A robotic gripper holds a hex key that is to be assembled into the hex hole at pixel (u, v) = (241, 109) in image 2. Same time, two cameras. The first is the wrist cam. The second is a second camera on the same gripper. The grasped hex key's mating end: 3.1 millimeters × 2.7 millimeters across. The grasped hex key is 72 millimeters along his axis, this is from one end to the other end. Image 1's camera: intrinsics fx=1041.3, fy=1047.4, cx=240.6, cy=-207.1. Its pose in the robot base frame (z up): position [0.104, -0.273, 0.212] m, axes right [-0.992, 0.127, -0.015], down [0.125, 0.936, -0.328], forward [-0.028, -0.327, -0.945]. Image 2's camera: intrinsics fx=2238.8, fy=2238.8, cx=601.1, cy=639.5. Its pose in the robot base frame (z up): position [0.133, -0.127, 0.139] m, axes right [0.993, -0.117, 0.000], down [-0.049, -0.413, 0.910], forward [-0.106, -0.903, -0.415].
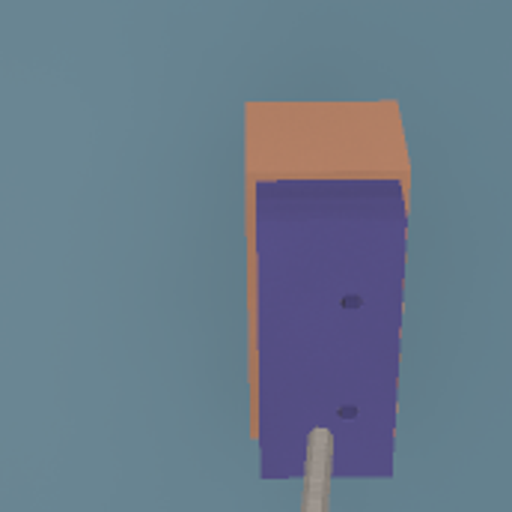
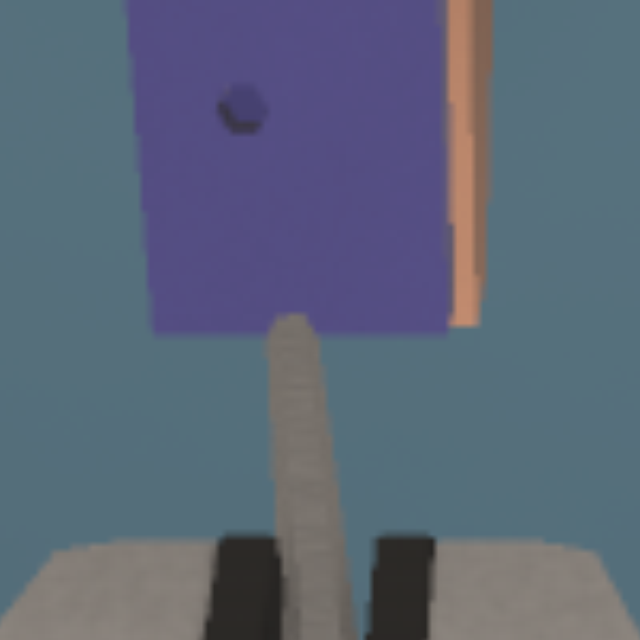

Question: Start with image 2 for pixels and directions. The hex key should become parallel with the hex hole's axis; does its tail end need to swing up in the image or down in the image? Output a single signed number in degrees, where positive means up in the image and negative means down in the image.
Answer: 0

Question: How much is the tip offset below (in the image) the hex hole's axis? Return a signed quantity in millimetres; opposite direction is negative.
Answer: 9.0

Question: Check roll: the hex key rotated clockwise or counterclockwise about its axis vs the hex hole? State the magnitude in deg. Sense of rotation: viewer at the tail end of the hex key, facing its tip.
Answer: Can't tell exactly from this view: somewhere between 7 deg clockwise and 26 deg counterclockwise. A closer look or another angle would help.

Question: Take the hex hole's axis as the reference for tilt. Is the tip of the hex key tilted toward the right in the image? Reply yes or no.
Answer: no

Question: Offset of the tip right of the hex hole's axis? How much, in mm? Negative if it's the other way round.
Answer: 6.5

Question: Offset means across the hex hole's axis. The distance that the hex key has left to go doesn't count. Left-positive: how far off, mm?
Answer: -6.5 mm

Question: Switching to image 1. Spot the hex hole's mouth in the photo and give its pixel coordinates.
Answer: (351, 303)

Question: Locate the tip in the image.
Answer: (321, 434)

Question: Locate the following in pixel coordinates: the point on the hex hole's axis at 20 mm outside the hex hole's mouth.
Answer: (366, 431)

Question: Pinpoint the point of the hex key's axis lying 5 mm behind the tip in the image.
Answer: (317, 474)

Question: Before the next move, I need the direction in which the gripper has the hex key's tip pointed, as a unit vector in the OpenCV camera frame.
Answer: [0.15, -0.39, 0.91]

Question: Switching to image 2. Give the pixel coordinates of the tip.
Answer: (291, 335)

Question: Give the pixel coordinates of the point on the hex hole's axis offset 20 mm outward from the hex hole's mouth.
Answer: (193, 165)

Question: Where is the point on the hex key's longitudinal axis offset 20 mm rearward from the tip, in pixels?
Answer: (301, 436)

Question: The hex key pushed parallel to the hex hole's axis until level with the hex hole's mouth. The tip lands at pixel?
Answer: (339, 236)

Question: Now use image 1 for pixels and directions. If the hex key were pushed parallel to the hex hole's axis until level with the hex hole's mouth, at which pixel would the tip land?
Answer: (309, 258)
